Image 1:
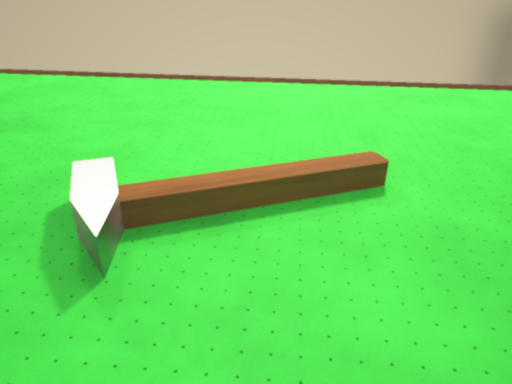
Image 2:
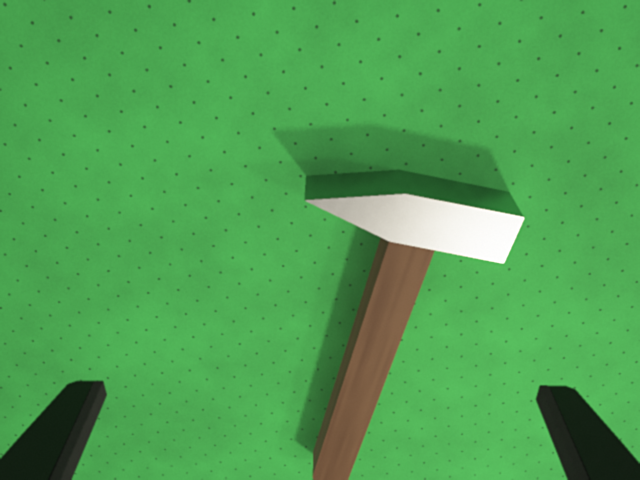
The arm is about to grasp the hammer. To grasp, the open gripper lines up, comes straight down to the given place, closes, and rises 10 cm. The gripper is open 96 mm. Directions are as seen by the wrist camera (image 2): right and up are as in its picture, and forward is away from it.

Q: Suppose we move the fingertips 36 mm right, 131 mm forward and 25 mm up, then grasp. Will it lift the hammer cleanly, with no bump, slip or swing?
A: Yes.

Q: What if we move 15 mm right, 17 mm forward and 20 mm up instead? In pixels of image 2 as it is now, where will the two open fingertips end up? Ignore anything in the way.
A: [188, 290] and [571, 294]

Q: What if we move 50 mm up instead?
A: [106, 162] and [536, 166]
